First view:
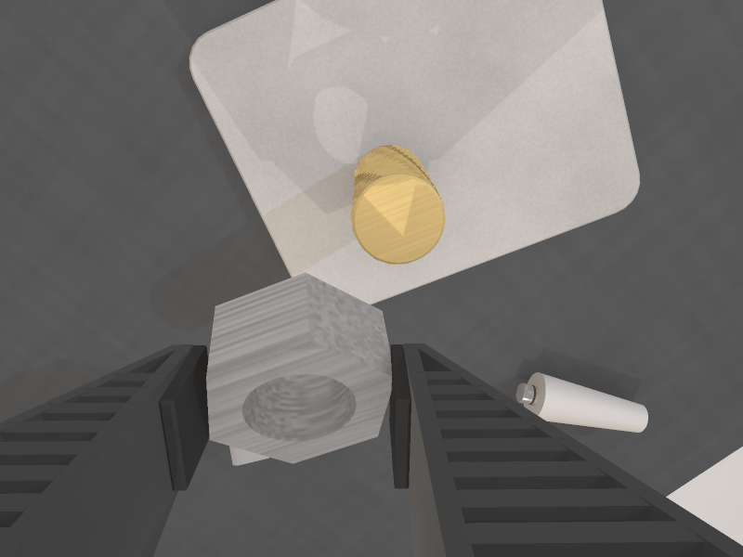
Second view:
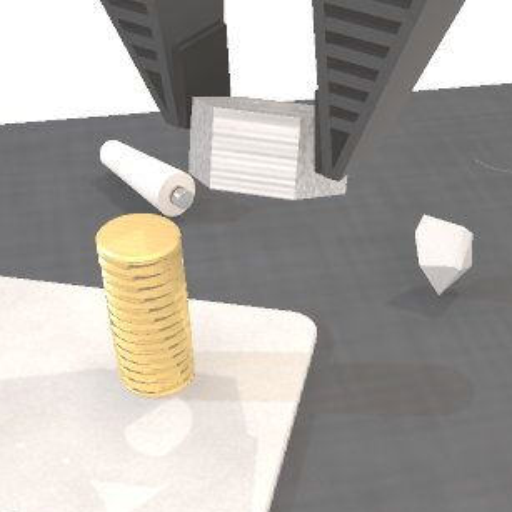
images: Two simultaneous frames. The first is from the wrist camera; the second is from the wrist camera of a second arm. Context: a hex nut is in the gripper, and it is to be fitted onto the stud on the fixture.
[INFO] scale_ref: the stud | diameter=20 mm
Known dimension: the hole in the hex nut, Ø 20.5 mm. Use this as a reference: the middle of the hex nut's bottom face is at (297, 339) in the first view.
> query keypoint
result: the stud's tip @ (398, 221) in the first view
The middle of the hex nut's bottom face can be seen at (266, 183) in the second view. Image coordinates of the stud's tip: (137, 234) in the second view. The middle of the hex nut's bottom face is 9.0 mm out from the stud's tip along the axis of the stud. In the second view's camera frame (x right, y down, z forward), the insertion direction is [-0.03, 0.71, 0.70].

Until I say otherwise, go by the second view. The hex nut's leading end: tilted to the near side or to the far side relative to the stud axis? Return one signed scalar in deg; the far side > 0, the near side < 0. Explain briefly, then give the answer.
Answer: If it were straight, the hex nut would be seen about 60° from end-on
It's seen about 80° from end-on
Its rear end leans 80 - 60 = 20° to the far side, so its leading end points to the near side
=> -20
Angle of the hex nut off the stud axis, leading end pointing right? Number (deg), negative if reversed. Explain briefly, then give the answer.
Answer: Leading end at (266, 183)
10 mm back along its center line: (269, 139)
If it were straight, that would be at (265, 143)
The difference has a component of 5.8 px right
At about 4.43 px/mm, that's 5.8 / 4.43 = 1.3 mm
Its rear end leans asin(1.3 / 10) = 7° that way, so its leading end points left
=> -7
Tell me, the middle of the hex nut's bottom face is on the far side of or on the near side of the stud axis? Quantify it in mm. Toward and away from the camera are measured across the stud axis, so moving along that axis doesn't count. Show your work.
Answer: The second view: leading end at (266, 183), stud at (137, 234)
The first view: leading end at (297, 339), stud at (398, 221)
Let g be the gap along the axis, d the offset away from the second view's camera, and s the offset to the right in the second view
s ≈ 30.4 mm
In the second view it looks 8.5 mm out along the axis: 0.84 g + 0.54 d - 0.04 s = 8.5
In the first view it looks 18.6 mm out along the axis: 0.28 g + 0.87 d + 0.42 s = 18.6
Solving: g = 9.2 mm, d = 3.8 mm
=> Far side, 3.8 mm
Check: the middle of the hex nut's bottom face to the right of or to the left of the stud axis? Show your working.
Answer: Leading end at (266, 183), stud at (137, 234)
Gap along the axis ≈ 9.0 mm
Pushed straight on, it lands at (267, 217)
Its miss has a component of 130.6 px right
Scale that way ≈ 4.3 px/mm
Offset = 130.6 / 4.3 = 30.4 mm
=> Right
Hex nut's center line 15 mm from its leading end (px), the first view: (299, 400)
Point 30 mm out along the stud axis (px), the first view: (411, 273)
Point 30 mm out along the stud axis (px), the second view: (120, 110)
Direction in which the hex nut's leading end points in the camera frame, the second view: [-0.11, 0.91, 0.40]
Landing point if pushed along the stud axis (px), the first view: (302, 320)
